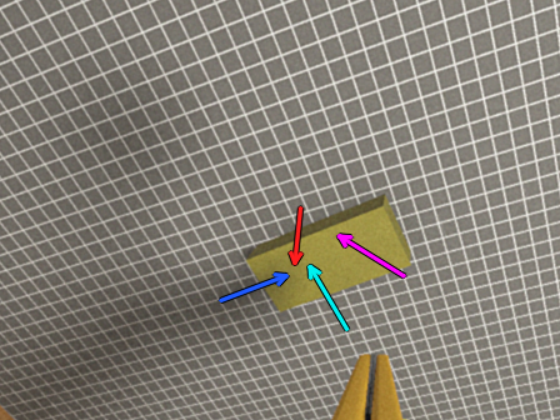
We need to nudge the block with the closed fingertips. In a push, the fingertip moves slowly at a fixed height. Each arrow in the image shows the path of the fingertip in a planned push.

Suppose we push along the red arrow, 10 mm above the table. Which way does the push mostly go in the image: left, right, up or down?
down

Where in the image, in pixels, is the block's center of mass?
(331, 254)

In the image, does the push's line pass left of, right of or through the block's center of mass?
Left of it

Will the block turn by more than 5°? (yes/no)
yes
